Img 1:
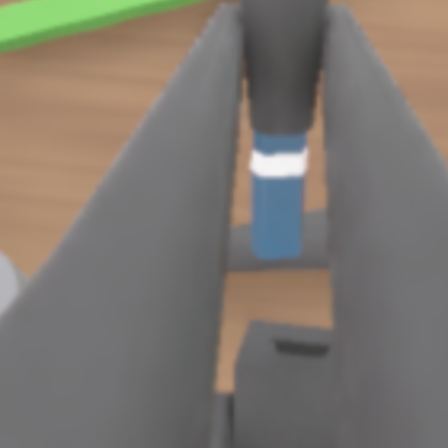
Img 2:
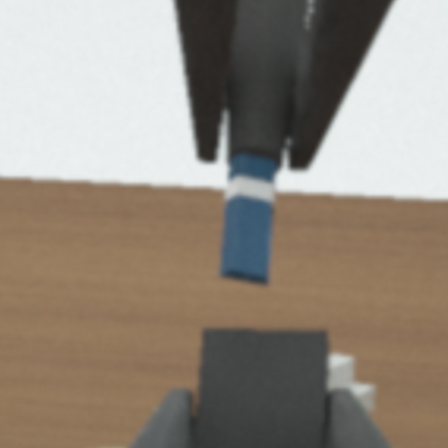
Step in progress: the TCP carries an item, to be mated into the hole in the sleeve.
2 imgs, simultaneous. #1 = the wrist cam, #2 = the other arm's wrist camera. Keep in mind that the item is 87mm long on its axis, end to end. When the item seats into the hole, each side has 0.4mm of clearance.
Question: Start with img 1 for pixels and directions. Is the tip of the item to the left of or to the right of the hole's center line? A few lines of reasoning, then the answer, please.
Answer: Tip at (278, 253), hole at (301, 347)
Gap along the axis ≈ 10.8 mm
Pushed straight in, it lands at (276, 334)
Its miss has a component of 24.8 px left
Scale that way ≈ 8.56 px/mm
Offset = 24.8 / 8.56 = 2.9 mm
So: Left

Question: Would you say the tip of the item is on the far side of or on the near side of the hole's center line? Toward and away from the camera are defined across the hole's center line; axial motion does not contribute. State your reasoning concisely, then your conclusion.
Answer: Img 1: tip at (278, 253), hole at (301, 347)
Img 2: tip at (246, 277), hole at (267, 350)
Let g be the gap along the axis, d the offset away from img 1's camera, and s the offset to the right in img 1
s ≈ -2.9 mm
In img 1 it looks 10.5 mm out along the axis: 0.85 g + 0.53 d + 0.01 s = 10.5
In img 2 it looks 8.4 mm out along the axis: 0.88 g - 0.47 d - 0.03 s = 8.4
Solving: g = 10.8 mm, d = 2.5 mm
So: Far side
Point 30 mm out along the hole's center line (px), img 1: (308, 108)
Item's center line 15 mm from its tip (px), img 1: (281, 134)
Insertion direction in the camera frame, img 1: [0.01, 0.92, 0.40]
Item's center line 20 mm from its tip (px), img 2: (256, 136)
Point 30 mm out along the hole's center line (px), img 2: (282, 130)
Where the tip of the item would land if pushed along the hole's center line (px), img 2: (240, 358)

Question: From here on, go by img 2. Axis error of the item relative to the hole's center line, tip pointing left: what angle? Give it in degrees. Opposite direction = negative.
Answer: 0
